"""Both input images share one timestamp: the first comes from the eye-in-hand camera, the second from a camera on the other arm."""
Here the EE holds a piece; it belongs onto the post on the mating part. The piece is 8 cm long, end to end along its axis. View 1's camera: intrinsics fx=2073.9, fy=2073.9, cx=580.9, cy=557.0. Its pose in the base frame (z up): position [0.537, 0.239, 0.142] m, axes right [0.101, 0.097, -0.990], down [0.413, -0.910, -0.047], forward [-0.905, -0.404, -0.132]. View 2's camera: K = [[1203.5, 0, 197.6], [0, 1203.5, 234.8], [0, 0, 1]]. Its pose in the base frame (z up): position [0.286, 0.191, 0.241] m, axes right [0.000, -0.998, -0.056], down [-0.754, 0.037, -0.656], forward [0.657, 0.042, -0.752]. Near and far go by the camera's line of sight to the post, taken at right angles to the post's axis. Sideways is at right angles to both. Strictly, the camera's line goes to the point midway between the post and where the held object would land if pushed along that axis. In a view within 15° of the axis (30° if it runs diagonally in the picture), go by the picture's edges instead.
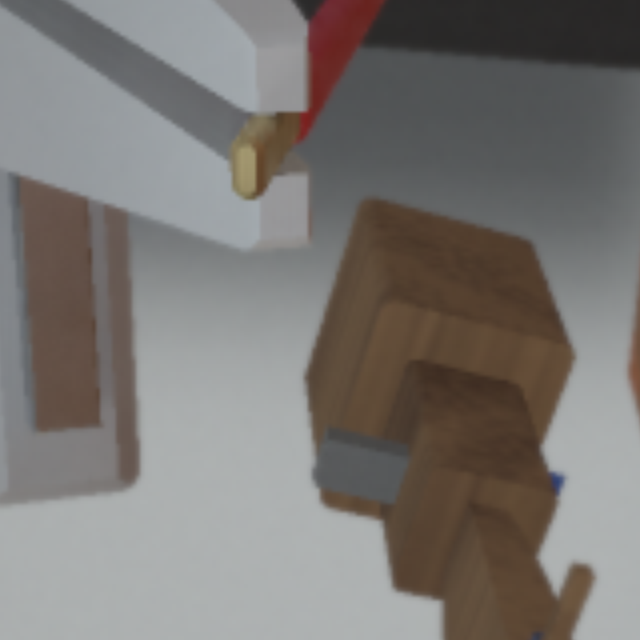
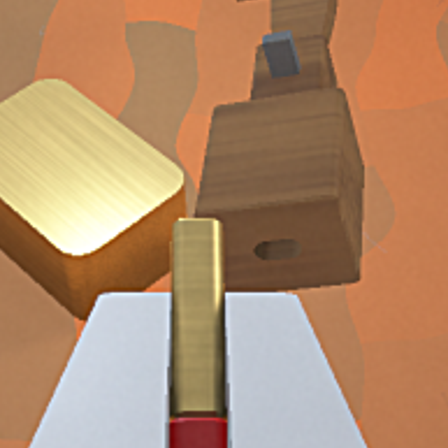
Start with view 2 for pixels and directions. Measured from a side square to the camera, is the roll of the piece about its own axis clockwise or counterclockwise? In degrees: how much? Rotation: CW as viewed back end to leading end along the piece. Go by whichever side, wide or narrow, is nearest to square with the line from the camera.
clockwise, 18 degrees
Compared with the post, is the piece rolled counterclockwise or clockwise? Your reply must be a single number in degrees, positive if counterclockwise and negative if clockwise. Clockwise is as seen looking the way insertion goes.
-17
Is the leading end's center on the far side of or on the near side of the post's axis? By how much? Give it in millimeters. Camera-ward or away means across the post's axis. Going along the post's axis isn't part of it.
far side, 14.9 mm
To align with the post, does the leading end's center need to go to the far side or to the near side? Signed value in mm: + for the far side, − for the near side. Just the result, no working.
-14.9
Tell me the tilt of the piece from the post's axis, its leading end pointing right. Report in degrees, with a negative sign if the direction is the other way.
-7
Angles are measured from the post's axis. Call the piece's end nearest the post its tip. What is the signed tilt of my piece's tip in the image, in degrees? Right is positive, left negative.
-7°
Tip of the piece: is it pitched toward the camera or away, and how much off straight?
Toward, 11°
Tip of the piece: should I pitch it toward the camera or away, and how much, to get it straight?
Away, 11°
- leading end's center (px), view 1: (418, 312)
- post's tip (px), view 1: (247, 169)
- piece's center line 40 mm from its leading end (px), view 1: (482, 573)
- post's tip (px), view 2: (197, 222)
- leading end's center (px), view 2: (278, 249)
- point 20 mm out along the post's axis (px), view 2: (196, 78)
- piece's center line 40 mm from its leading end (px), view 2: (299, 49)
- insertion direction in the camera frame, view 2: [0.01, 0.82, -0.57]
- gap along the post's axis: 6.3 mm
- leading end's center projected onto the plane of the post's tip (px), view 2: (280, 295)
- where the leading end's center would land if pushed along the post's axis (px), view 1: (423, 290)
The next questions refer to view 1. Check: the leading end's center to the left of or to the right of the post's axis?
right
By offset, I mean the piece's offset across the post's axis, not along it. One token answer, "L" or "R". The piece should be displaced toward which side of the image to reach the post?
L
